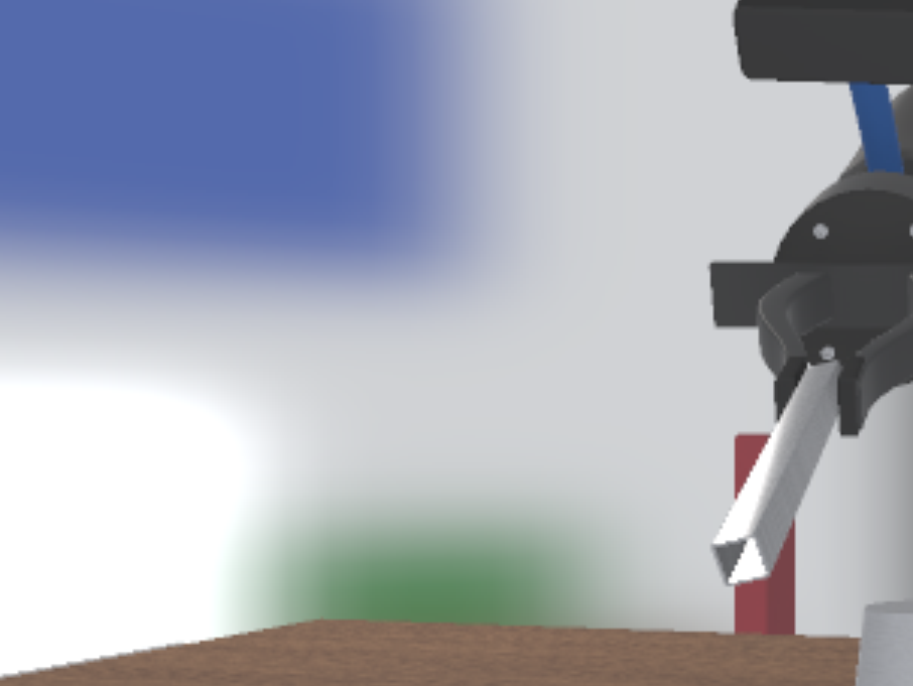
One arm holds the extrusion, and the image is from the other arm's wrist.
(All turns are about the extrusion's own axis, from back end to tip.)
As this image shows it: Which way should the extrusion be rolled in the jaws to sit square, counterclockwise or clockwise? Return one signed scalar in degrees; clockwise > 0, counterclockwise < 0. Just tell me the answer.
14

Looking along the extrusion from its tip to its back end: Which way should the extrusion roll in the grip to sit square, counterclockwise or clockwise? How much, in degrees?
Clockwise, 14°

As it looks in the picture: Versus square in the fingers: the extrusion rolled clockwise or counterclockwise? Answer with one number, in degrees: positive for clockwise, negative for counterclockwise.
-14

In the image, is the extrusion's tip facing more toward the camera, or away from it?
Toward

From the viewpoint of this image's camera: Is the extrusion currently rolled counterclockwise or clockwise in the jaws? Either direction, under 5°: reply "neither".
Counterclockwise
